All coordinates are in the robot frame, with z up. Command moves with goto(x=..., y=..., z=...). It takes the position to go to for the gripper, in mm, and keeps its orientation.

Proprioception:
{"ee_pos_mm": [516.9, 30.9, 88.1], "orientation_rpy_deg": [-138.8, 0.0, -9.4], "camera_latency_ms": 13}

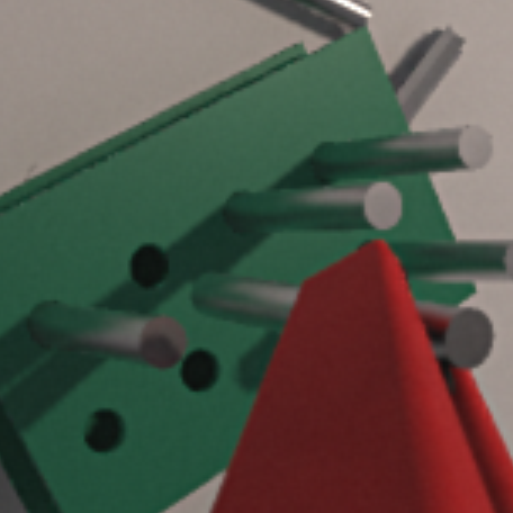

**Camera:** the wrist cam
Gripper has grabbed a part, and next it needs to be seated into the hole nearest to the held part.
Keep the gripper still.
goto(x=516.9, y=30.9, z=88.1)
